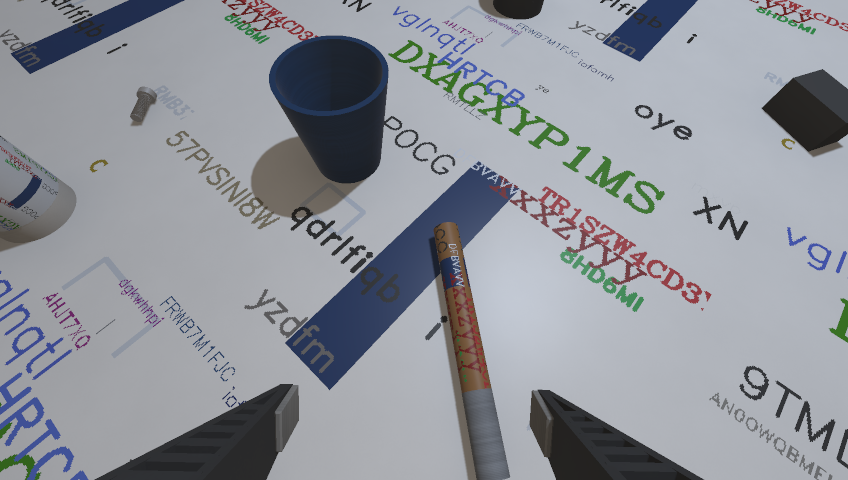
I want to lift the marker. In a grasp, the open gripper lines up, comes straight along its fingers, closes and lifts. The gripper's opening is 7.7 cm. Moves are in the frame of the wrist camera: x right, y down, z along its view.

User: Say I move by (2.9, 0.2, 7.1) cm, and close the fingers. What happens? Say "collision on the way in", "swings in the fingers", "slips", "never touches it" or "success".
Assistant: never touches it

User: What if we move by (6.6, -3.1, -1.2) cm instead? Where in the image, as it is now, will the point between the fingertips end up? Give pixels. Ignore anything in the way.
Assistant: (632, 319)
